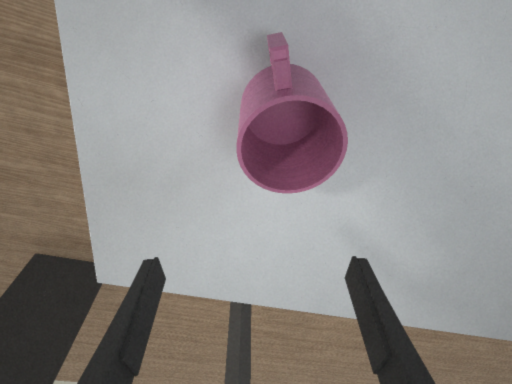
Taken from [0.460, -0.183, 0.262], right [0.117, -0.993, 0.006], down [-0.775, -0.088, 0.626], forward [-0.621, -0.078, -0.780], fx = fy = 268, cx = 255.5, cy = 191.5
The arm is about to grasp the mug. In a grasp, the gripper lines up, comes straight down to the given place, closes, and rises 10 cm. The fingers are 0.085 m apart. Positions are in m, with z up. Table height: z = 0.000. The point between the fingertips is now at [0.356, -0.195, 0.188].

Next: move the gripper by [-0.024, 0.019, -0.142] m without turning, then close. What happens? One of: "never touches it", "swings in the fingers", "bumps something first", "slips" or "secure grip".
secure grip
